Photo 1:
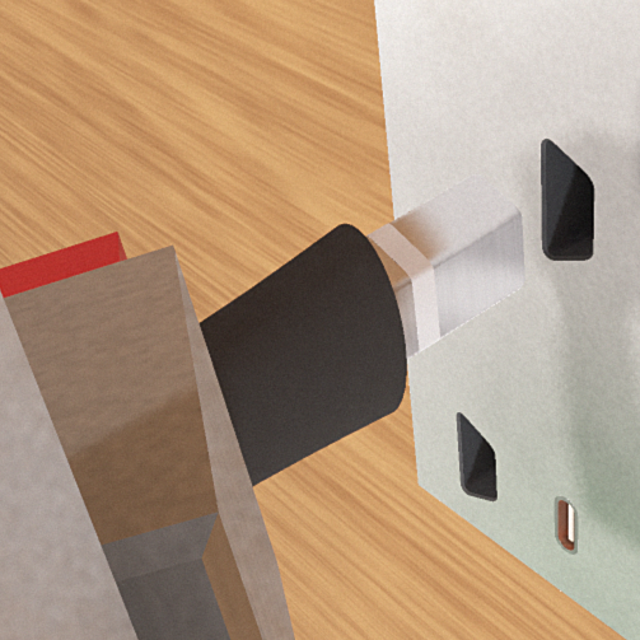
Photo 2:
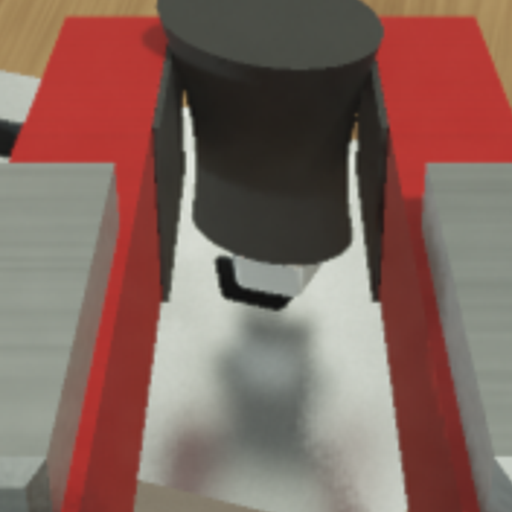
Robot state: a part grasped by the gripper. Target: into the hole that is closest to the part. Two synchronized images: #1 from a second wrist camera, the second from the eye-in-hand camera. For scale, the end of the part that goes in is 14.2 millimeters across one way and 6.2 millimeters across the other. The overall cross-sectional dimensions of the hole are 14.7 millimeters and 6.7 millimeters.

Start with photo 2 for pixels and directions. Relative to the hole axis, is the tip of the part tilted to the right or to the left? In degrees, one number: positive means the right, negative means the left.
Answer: 0

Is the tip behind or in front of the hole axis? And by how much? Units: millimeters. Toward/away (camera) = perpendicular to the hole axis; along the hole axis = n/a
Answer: in front, 3 mm

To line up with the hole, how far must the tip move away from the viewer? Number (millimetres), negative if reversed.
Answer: 3

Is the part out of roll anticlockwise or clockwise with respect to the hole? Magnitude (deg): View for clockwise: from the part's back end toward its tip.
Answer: anticlockwise, 2°

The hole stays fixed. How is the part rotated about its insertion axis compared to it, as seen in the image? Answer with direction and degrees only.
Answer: counterclockwise 2 degrees

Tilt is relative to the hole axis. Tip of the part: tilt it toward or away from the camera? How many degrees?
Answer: Toward, 3°
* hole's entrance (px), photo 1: [567, 209]
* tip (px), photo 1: [501, 239]
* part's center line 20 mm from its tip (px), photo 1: [353, 330]
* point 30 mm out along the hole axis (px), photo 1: [347, 334]
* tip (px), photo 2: [272, 273]
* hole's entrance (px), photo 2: [256, 284]
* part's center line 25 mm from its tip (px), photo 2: [271, 204]
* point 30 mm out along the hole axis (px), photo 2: [254, 198]
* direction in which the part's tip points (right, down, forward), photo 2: [0.01, 0.57, 0.82]
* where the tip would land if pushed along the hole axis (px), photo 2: [272, 302]
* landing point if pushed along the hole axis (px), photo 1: [585, 192]

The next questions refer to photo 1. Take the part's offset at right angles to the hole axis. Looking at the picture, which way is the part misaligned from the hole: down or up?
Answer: Up

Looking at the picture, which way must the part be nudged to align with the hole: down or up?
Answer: Down

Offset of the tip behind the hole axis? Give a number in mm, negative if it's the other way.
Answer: -4
